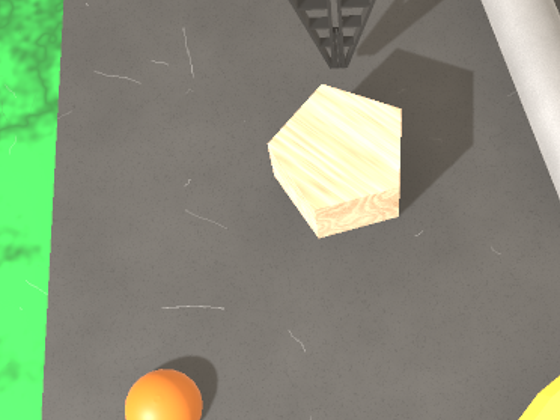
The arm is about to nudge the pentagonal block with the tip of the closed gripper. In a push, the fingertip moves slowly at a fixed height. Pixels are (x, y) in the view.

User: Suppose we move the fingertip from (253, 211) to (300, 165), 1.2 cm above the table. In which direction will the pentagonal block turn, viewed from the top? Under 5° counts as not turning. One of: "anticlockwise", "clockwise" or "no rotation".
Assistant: clockwise
